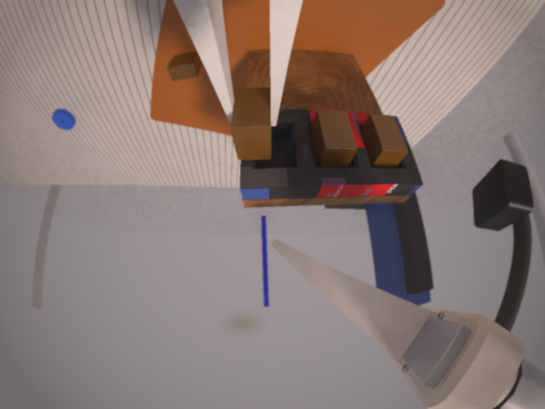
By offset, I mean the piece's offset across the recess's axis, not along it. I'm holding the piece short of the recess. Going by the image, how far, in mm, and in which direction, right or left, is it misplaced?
12 mm, left
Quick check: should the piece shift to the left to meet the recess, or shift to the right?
It should shift to the right.
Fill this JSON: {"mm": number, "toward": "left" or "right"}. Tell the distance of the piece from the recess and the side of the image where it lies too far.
{"mm": 12, "toward": "left"}
